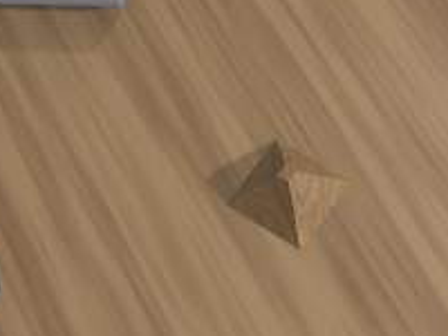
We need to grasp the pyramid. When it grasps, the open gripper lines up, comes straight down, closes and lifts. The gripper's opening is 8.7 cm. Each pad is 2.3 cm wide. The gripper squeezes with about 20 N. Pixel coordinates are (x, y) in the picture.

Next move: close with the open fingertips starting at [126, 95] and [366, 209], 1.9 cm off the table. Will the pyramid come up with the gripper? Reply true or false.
false
